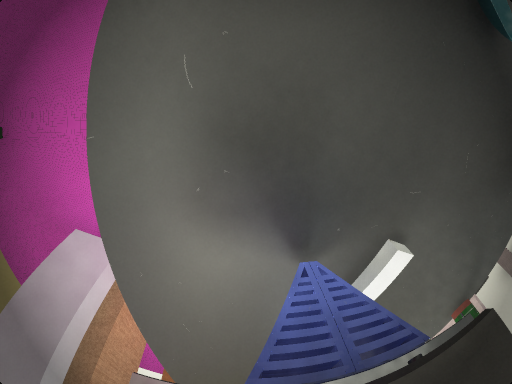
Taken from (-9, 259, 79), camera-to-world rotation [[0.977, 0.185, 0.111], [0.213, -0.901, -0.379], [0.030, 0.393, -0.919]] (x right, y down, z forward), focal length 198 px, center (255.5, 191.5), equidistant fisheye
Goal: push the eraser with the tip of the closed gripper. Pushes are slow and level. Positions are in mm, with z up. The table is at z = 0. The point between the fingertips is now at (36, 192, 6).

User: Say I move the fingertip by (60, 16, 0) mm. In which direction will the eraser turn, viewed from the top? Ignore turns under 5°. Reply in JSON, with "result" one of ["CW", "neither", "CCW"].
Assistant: {"result": "CW"}
